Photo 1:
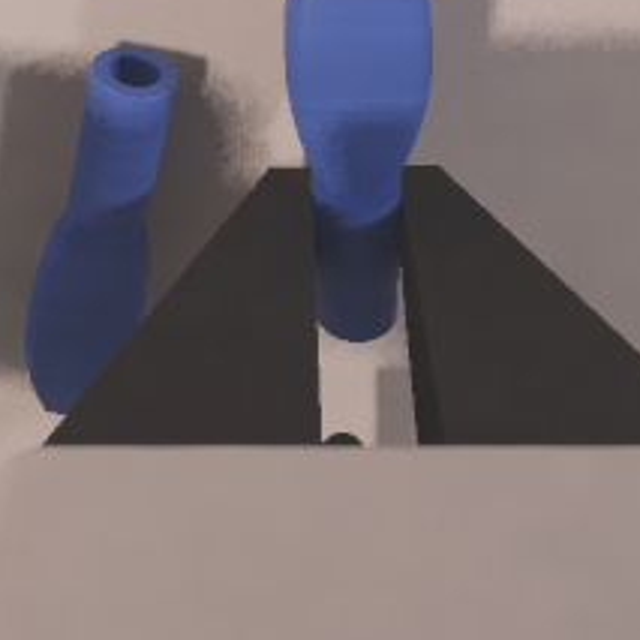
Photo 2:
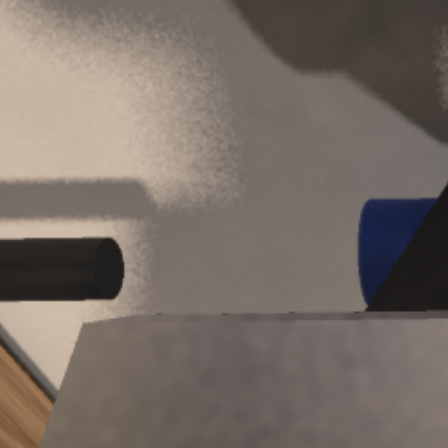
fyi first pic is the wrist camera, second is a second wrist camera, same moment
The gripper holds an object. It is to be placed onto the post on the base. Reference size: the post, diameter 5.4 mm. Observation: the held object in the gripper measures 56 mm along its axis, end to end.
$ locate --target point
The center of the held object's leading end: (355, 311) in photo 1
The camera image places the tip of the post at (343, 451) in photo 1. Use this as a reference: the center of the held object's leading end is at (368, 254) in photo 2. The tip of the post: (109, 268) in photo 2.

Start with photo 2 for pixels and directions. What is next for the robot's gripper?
Move the object 1 mm toward the bottom of the picture and 3 mm toward the viewer. Then push it straight on.
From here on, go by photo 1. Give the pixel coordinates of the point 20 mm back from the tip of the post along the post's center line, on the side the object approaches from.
(342, 337)
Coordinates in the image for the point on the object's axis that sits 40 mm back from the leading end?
(356, 24)
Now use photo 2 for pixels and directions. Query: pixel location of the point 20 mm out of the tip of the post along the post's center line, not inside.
(344, 265)
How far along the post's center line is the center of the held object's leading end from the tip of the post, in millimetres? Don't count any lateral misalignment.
22 mm
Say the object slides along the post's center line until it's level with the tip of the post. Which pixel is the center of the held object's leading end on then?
(124, 257)
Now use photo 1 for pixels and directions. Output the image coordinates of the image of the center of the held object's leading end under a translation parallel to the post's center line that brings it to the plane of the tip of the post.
(355, 433)
